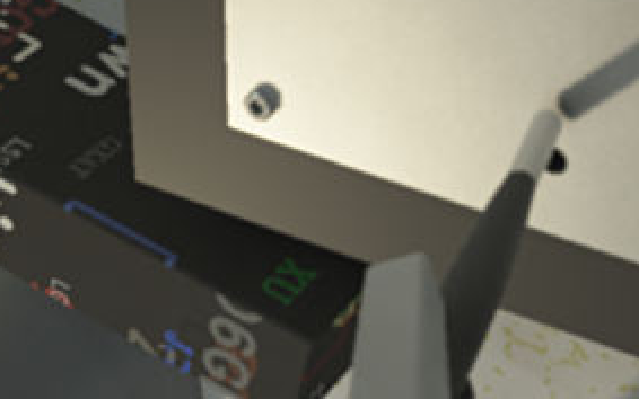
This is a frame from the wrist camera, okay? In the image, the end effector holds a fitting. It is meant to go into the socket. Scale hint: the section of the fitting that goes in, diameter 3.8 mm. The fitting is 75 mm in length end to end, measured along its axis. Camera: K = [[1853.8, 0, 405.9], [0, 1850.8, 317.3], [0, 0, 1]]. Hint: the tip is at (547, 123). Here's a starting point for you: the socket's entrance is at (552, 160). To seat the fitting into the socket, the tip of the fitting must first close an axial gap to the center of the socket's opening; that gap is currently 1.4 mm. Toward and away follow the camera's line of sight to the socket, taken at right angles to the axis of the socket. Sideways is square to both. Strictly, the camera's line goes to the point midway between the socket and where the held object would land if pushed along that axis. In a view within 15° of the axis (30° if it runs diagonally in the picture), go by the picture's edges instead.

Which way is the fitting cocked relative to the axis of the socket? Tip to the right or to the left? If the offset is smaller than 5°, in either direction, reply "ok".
Left
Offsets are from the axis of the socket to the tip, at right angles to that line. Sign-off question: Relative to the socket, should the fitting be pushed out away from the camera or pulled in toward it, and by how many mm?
Out away from the camera, 4.8 mm
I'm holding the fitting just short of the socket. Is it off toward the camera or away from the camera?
It's off toward the camera.
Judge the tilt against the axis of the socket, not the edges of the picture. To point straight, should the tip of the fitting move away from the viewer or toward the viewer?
toward
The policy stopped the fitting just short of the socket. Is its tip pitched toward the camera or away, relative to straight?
Its tip is pitched away from the camera.
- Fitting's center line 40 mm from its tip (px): (468, 300)
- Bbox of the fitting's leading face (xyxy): [532, 108, 563, 137]
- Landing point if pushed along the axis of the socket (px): (552, 117)
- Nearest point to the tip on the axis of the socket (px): (547, 165)
